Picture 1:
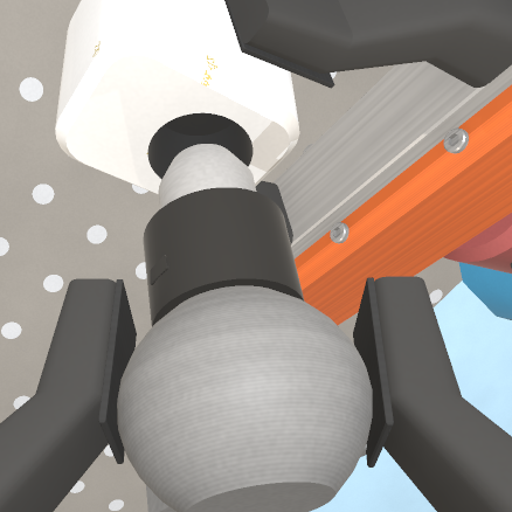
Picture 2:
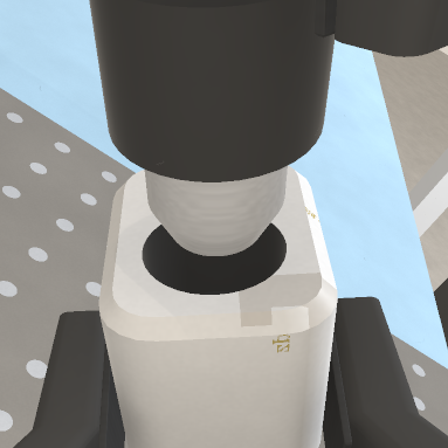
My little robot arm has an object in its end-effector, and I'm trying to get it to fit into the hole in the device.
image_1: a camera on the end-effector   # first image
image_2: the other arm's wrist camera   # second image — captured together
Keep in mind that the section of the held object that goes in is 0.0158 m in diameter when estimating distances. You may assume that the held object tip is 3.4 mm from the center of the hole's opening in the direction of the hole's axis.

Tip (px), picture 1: (202, 167)
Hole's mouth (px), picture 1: (200, 154)
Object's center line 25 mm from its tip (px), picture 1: (223, 292)
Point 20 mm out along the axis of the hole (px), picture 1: (204, 246)
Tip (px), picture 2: (216, 225)
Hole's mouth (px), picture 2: (213, 248)
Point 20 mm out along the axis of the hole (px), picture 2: (206, 90)
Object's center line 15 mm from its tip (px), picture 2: (215, 112)
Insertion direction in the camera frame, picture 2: [0.07, 0.71, 0.70]
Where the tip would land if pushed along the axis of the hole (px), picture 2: (217, 248)
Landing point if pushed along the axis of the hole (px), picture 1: (202, 153)
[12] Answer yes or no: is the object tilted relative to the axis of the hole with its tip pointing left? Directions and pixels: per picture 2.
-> Yes
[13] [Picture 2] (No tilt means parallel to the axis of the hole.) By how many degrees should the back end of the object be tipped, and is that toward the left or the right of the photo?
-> 1.5°, toward the left.
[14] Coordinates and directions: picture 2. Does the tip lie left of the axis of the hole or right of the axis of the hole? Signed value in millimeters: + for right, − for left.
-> 0.4
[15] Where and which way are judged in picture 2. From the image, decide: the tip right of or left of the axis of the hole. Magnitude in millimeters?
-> Right, 0.4 mm
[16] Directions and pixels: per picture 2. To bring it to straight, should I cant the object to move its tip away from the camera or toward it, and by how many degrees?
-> Tip toward the camera, 5.5°
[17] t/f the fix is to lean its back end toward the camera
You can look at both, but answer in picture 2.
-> false
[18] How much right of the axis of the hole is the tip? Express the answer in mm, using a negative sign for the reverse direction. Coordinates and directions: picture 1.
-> 0.3
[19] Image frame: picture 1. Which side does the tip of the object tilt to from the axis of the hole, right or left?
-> Left
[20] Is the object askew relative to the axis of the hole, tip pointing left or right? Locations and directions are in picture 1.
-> Left
